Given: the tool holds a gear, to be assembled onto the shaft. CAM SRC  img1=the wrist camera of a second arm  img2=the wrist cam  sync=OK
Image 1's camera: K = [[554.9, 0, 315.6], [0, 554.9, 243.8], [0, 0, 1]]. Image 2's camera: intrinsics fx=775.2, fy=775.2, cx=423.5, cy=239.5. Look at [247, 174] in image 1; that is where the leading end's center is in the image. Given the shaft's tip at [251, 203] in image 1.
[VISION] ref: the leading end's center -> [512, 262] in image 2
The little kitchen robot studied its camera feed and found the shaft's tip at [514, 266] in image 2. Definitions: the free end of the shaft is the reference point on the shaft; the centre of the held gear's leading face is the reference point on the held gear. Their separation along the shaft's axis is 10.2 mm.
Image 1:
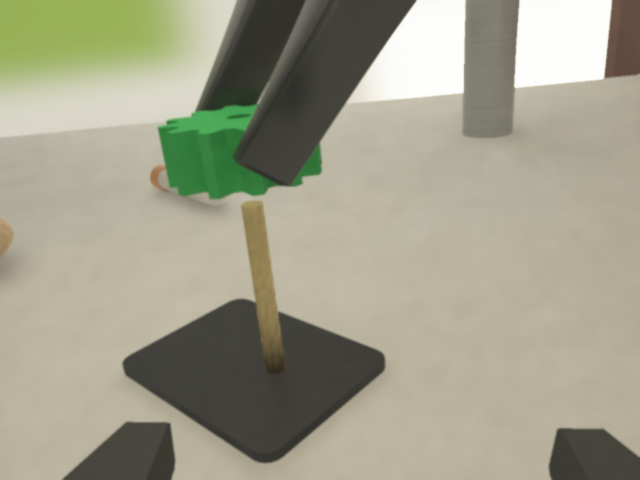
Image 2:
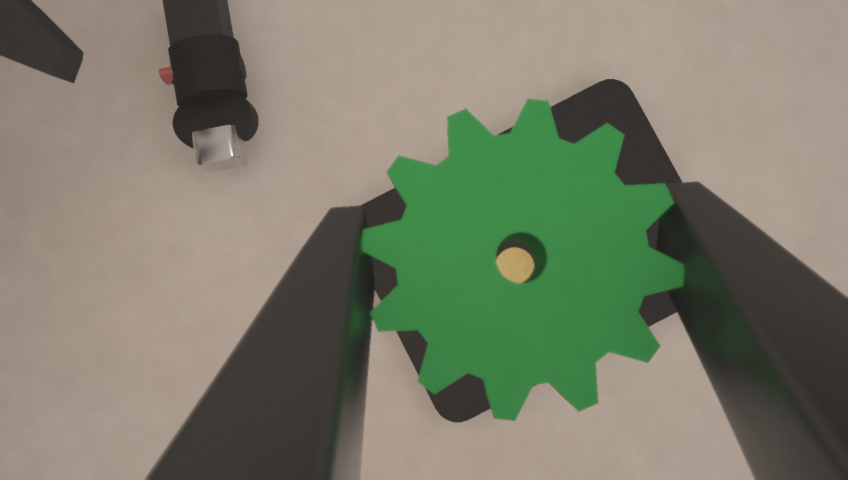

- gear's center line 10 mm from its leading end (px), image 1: [242, 143]
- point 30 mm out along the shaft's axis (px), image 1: [238, 110]
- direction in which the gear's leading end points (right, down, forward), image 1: [0.09, 0.92, 0.38]
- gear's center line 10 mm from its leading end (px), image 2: [516, 260]
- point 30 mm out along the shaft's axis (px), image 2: [530, 259]
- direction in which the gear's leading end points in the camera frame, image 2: [0.04, 0.07, 1.00]
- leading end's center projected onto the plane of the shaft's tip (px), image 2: [508, 264]
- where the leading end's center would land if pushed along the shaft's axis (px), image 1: [251, 205]

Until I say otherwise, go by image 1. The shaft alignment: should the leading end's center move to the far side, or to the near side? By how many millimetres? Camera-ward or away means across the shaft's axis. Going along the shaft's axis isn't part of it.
far side, 1.3 mm

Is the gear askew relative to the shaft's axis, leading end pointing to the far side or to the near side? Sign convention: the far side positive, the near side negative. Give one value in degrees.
0

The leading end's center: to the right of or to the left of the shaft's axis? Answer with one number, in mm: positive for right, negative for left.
-0.1
